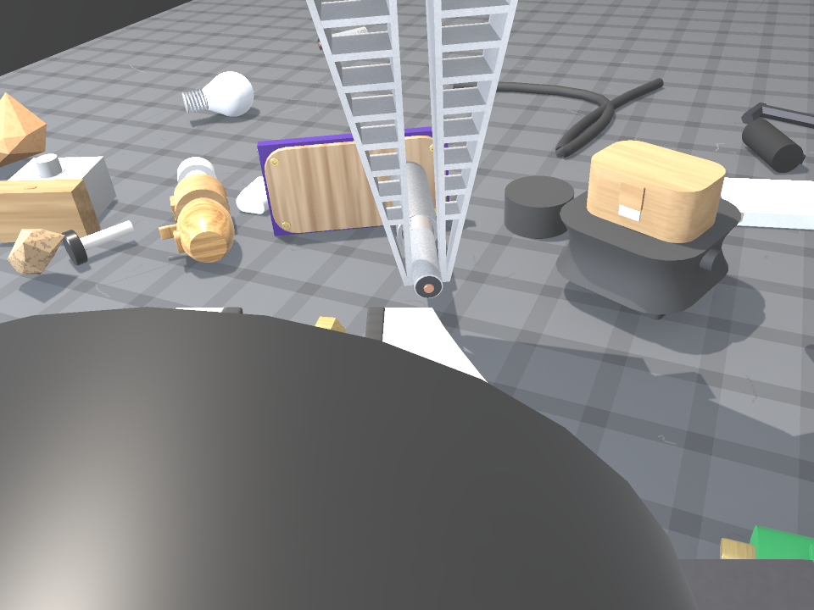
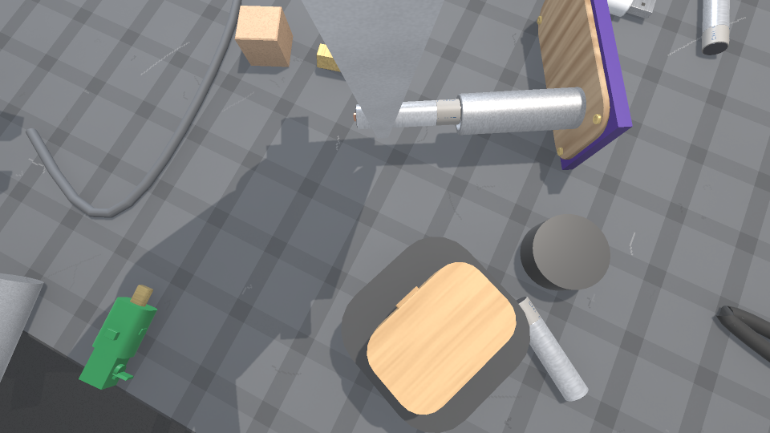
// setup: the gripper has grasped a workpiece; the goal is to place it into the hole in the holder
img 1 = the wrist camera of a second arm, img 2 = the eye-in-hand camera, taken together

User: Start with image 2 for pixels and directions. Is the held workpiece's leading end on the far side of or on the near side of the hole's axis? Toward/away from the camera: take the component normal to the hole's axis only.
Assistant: near side
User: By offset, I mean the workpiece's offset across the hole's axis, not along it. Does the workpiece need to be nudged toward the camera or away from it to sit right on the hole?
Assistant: Away from it
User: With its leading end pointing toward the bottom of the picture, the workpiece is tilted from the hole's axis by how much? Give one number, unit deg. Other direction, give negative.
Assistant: 0
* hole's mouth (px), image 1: (418, 233)
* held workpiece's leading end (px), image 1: (418, 225)
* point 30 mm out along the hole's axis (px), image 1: (425, 272)
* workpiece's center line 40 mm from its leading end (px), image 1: (427, 281)
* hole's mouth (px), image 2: (458, 114)
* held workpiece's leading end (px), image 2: (459, 111)
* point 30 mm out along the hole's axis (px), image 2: (389, 118)
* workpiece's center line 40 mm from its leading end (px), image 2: (366, 116)
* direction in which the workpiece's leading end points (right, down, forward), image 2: [1.00, -0.04, -0.03]
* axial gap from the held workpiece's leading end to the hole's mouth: 0.2 mm
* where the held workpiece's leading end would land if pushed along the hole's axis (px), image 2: (459, 111)
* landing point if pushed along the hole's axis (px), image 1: (418, 225)
